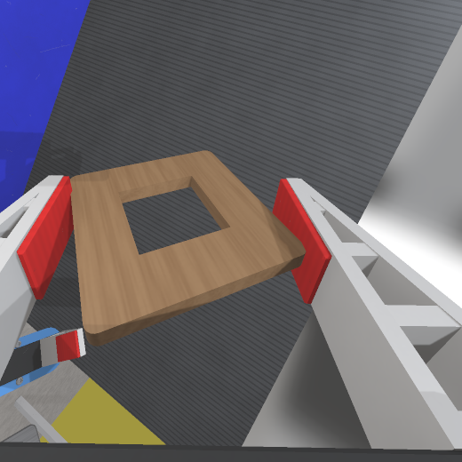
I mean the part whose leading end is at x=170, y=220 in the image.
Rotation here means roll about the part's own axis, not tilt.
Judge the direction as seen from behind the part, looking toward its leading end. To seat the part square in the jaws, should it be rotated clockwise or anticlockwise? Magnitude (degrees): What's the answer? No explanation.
clockwise, 22 deg

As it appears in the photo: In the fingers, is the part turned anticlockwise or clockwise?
anticlockwise
